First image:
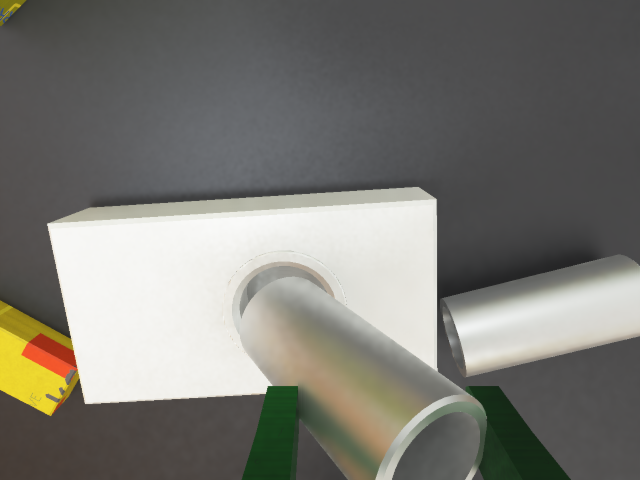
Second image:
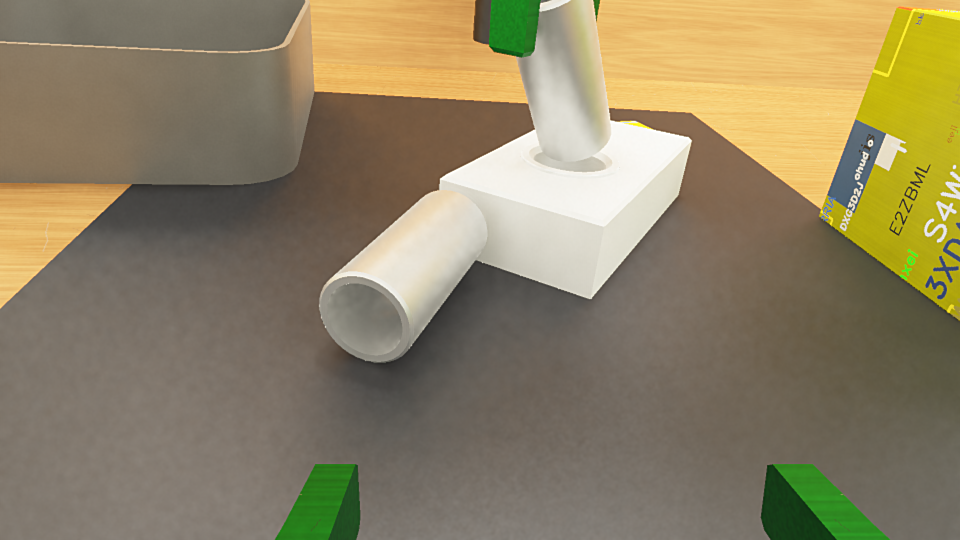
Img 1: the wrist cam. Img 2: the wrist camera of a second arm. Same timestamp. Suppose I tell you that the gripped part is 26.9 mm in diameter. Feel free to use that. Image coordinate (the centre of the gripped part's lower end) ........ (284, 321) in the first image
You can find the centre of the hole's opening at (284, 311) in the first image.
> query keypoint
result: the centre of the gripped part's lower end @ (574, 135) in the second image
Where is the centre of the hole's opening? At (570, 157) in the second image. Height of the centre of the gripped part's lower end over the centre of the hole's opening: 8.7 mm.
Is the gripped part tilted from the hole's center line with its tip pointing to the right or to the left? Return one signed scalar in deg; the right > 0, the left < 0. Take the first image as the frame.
-31
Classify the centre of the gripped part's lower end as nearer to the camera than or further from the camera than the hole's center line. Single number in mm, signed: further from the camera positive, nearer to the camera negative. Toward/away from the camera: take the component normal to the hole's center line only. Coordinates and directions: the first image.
-1
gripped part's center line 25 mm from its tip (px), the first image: (331, 365)
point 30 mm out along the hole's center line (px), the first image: (275, 361)
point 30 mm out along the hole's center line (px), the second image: (582, 76)
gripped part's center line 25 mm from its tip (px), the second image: (563, 80)
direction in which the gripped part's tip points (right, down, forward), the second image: [0.27, 0.58, 0.77]
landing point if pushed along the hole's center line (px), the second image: (571, 158)
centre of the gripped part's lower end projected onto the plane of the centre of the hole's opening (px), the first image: (286, 309)
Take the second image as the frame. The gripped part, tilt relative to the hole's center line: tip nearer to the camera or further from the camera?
further
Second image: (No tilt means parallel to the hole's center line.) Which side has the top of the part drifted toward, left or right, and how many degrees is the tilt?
Left, 15°
